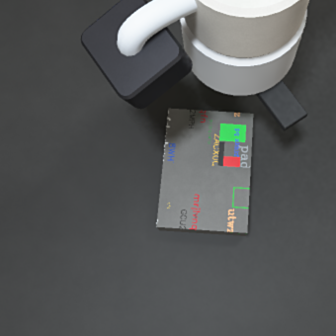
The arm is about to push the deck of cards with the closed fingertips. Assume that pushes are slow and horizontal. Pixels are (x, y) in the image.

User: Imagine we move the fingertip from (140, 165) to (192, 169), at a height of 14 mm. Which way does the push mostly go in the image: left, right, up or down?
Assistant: right

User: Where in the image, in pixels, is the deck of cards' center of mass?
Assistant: (206, 171)

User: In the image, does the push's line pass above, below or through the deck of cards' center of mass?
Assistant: Through it

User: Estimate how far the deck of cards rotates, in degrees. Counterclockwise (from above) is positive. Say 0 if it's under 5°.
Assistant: 0
